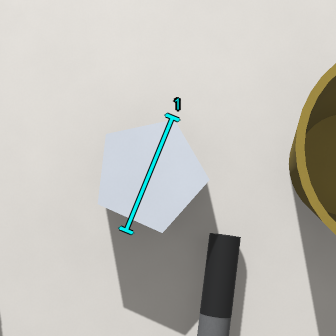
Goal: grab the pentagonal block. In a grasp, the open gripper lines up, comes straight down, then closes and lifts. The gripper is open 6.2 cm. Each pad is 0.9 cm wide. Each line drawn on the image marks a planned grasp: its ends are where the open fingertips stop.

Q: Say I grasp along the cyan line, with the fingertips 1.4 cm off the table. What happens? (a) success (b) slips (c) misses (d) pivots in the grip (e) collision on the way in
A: a
